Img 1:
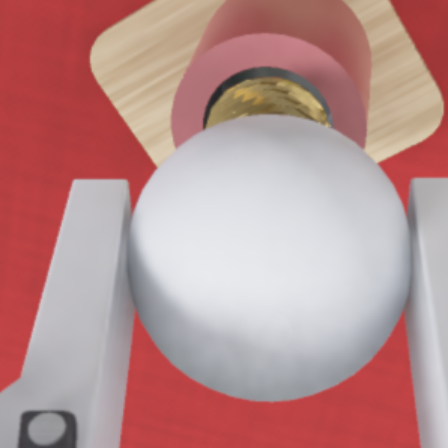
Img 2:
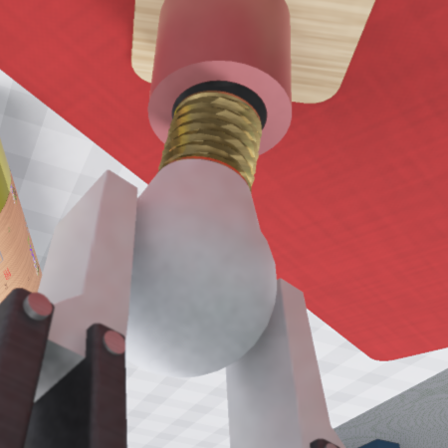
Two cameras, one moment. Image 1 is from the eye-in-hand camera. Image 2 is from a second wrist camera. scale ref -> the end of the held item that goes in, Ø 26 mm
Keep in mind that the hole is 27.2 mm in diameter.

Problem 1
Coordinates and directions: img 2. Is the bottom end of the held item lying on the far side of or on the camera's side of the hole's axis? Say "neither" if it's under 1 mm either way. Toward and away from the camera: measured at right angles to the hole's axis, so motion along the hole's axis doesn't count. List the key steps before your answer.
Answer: Img 2: leading end at (217, 122), hole at (219, 116)
Img 1: leading end at (268, 134), hole at (267, 129)
Let g be the gap along the axis, d the offset away from img 2's camera, and s the offset to the right in img 2
s ≈ -0.4 mm
In img 2 it looks 1.8 mm out along the axis: 0.72 g + 0.69 d = 1.8
In img 1 it looks 1.0 mm out along the axis: 0.41 g - 0.56 d + 0.72 s = 1.0
Solving: g = 2.8 mm, d = -0.3 mm
Final answer: neither
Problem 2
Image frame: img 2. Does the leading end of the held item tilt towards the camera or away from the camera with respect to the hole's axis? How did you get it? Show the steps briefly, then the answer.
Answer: Leading end at (217, 122)
50 mm back along its center line: (185, 267)
If it were straight, that would be at (209, 273)
The difference has a component of 2.9 px towards the camera
At about 2.13 px/mm, that's 2.9 / 2.13 = 1.4 mm
Its tail end leans asin(1.4 / 50) = 2° that way, so its leading end points away from the camera
Final answer: away
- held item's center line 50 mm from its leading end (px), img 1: (269, 244)
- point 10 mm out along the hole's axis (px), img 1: (262, 149)
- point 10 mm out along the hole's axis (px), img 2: (217, 142)
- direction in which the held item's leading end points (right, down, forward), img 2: [0.19, -0.83, 0.53]
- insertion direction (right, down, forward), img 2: [0.08, -0.85, 0.51]
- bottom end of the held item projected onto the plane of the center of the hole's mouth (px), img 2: (218, 115)
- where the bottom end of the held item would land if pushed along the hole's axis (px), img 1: (269, 129)
